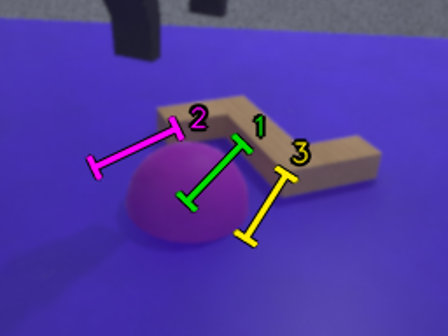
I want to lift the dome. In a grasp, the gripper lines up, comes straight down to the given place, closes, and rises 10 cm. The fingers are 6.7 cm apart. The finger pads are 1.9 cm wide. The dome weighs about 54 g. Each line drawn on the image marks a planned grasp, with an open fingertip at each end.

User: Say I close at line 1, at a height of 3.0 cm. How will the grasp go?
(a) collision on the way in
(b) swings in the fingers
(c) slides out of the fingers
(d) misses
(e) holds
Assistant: c
